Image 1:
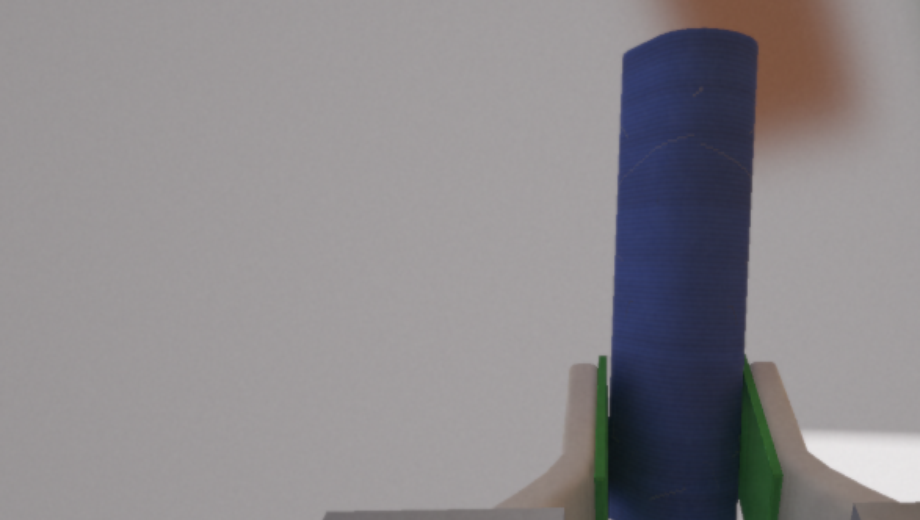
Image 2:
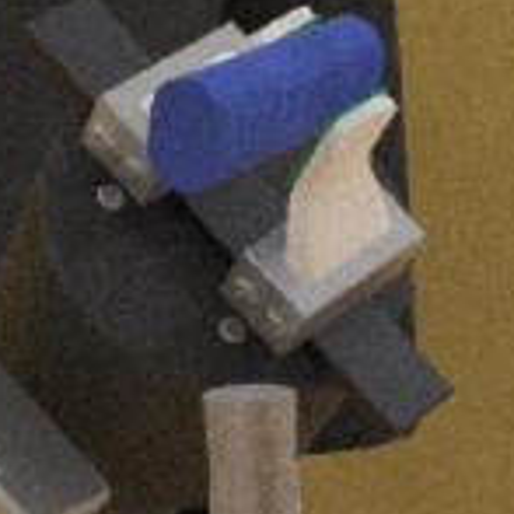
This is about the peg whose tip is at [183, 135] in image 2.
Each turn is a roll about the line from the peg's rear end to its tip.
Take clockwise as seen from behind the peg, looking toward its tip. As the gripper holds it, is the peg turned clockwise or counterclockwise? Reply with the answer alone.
Clockwise
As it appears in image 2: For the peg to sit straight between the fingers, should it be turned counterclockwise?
No
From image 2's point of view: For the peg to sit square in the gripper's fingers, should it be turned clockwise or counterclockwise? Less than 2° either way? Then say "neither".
Clockwise
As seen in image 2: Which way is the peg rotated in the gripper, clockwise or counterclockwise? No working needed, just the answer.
Counterclockwise
